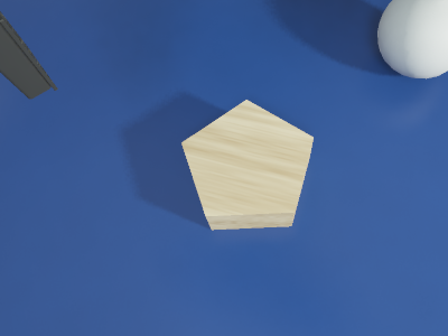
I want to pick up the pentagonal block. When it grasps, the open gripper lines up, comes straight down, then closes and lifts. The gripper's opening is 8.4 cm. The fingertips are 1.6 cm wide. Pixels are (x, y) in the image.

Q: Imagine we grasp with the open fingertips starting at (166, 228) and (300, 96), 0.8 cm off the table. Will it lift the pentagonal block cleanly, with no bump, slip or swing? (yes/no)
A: yes
